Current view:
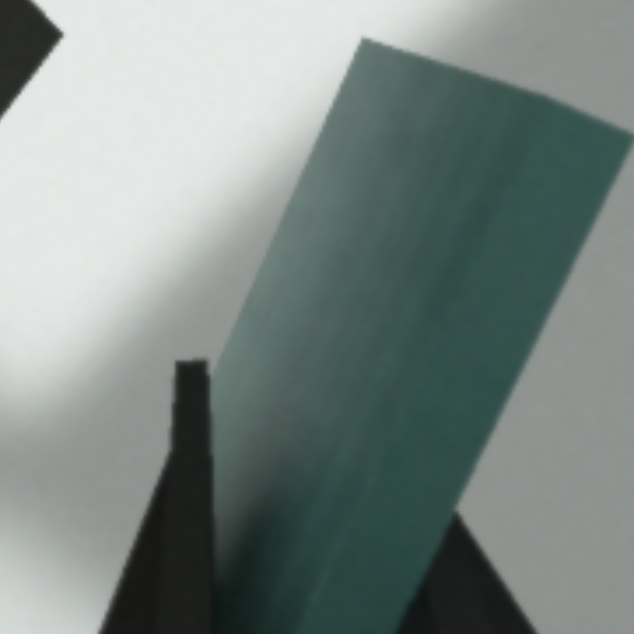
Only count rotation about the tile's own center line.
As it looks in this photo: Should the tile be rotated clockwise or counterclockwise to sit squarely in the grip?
counterclockwise

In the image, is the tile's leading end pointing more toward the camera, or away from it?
away

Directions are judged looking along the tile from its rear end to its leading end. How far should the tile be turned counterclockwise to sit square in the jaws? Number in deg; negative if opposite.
25

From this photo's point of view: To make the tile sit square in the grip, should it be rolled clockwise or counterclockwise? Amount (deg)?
counterclockwise, 25°
